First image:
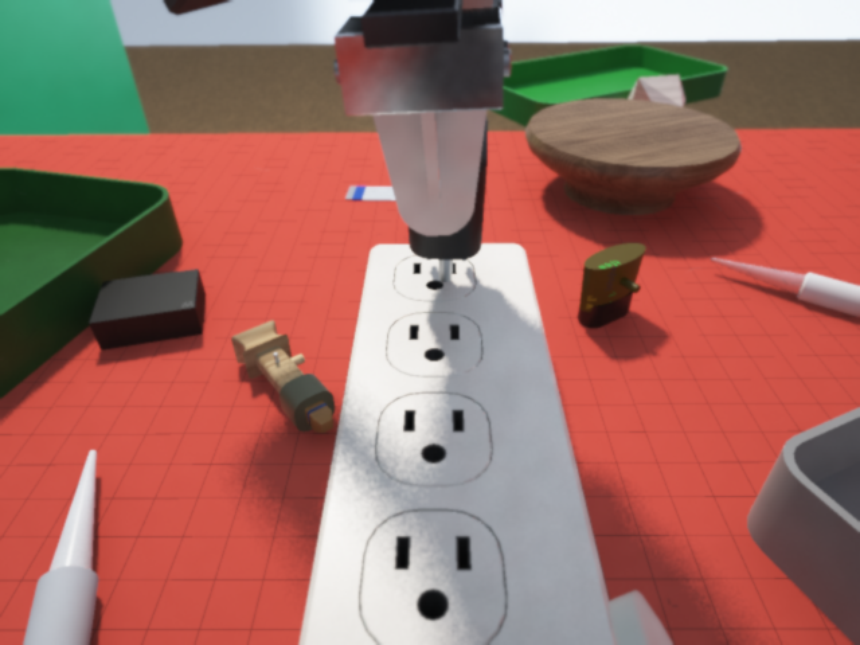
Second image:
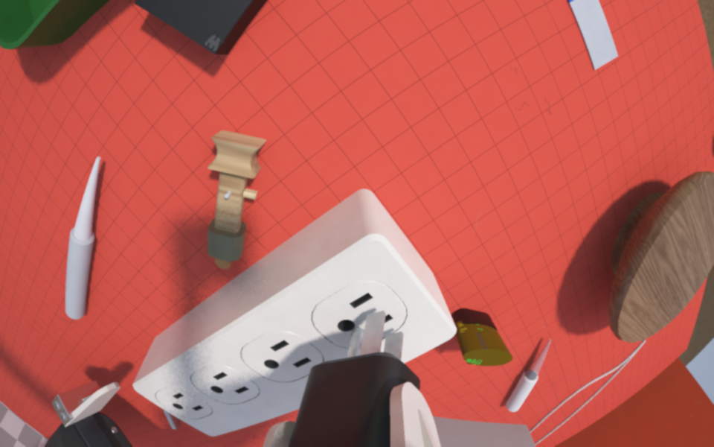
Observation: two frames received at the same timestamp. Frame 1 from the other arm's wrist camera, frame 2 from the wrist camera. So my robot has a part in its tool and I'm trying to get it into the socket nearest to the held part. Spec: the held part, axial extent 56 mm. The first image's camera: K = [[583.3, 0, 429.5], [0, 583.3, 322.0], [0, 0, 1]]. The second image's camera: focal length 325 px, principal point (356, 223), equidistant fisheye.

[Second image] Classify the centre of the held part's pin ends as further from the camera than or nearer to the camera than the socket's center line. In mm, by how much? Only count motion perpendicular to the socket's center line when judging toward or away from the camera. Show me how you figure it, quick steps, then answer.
The second image: tip at (373, 326), socket at (359, 318)
The first image: tip at (446, 265), socket at (434, 276)
Let g be the gap along the axis, d the offset away from the second image's camera, and s the offset to the right in the second image
s ≈ 4.2 mm
In the second image it looks 3.5 mm out along the axis: 0.7 g + 0.71 d - 0.02 s = 3.5
In the first image it looks 3.6 mm out along the axis: 0.84 g - 0.27 d + 0.46 s = 3.6
Solving: g = 2.7 mm, d = 2.3 mm
=> 2.3 mm further

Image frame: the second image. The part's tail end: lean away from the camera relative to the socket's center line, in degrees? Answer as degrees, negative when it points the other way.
+8

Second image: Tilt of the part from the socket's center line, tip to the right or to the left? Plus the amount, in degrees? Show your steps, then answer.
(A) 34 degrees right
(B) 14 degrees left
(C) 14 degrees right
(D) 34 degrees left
Tip at (373, 326)
30 mm back along its center line: (359, 406)
If it were straight, that would be at (384, 400)
The difference has a component of 25.7 px to the left
At about 3.5 px/mm, that's 25.7 / 3.5 = 7.3 mm
Its tail end leans asin(7.3 / 30) = 14° that way, so its tip points to the right
=> C

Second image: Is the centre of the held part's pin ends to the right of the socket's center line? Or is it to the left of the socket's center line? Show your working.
Tip at (373, 326), socket at (359, 318)
Gap along the axis ≈ 2.7 mm
Pushed straight in, it lands at (372, 321)
Its miss has a component of 12.1 px to the right
Scale that way ≈ 2.87 px/mm
Offset = 12.1 / 2.87 = 4.2 mm
=> Right
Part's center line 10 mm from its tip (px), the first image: (446, 246)
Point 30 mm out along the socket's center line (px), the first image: (434, 198)
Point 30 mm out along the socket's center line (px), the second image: (367, 390)
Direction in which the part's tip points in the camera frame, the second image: [0.16, -0.59, 0.79]
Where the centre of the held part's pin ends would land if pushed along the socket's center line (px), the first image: (446, 272)
